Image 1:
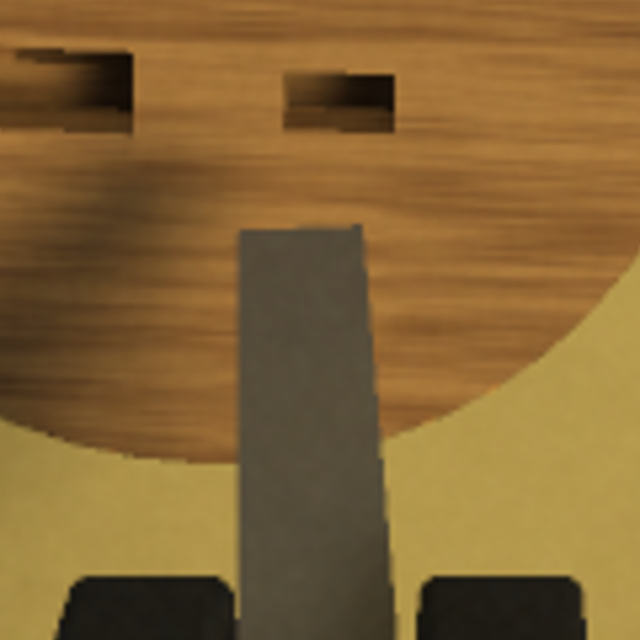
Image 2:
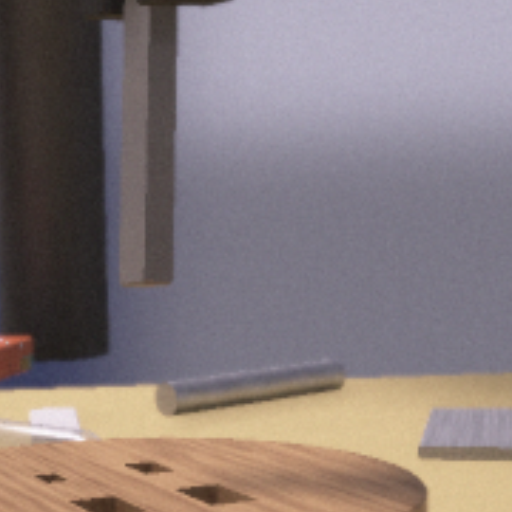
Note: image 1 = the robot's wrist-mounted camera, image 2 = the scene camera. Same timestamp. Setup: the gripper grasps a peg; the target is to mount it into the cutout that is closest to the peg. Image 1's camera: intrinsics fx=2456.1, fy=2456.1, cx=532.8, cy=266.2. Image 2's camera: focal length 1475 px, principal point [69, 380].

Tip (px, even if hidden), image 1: [301, 253]
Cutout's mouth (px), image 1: [338, 102]
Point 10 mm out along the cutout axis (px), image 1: [329, 151]
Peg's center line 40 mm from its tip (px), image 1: [316, 622]
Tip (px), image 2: [145, 285]
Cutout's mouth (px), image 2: [149, 467]
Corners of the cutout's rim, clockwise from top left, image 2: [122, 464], [152, 461], [176, 471], [145, 474]
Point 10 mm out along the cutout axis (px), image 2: [147, 404]
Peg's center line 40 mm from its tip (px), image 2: [150, 24]
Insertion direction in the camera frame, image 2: [0.03, 0.99, 0.13]
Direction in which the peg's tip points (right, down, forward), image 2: [-0.02, 1.00, 0.00]
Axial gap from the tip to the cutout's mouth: 0.028 m
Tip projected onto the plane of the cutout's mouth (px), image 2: [150, 468]
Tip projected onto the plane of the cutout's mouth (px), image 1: [331, 102]

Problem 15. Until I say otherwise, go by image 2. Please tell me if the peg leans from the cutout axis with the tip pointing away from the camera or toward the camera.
Toward

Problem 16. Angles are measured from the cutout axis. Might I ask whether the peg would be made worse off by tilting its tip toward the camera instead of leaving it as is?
Yes

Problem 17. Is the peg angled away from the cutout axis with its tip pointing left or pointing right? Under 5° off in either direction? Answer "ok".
ok

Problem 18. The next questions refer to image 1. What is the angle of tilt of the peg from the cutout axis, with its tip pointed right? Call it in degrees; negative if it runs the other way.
-7

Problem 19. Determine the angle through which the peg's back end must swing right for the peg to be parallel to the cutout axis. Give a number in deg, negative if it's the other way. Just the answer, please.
-7
